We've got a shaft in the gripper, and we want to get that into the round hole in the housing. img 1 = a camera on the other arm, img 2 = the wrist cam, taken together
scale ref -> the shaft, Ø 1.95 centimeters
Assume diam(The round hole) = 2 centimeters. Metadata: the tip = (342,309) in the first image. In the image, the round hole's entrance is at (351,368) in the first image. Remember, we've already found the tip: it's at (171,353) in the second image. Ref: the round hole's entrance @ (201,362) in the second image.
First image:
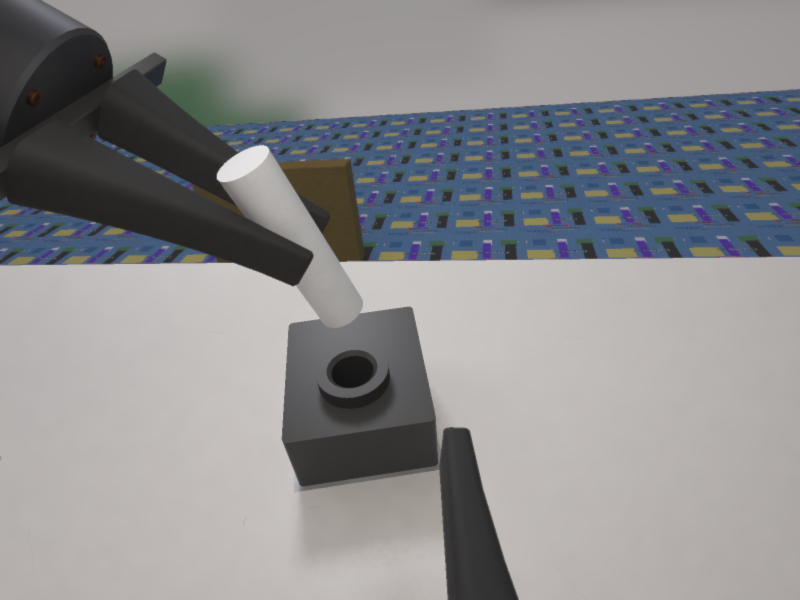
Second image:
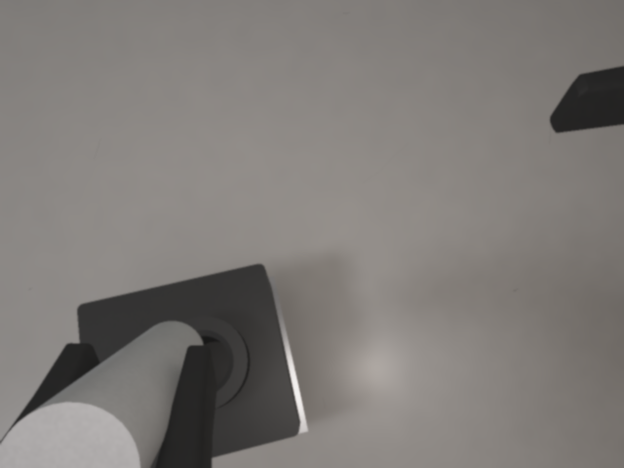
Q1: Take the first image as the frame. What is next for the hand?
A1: Tilt the shaft's tail end 17° right, pivoting on its tip. Shift the shaft 1.1 mm left and 1.0 mm towards the camera. Then guide it straight in.
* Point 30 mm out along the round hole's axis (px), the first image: (342,321)
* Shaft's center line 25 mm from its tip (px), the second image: (151,376)
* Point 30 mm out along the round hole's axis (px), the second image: (180,357)
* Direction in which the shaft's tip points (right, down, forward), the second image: [-0.11, 0.04, 0.99]
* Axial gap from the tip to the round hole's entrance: 35.7 mm
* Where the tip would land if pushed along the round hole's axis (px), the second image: (197,360)
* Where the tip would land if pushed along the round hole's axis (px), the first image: (353,366)
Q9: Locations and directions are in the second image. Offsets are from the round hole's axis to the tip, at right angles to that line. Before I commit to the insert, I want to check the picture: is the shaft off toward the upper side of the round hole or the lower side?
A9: It's off toward the upper side in the picture.
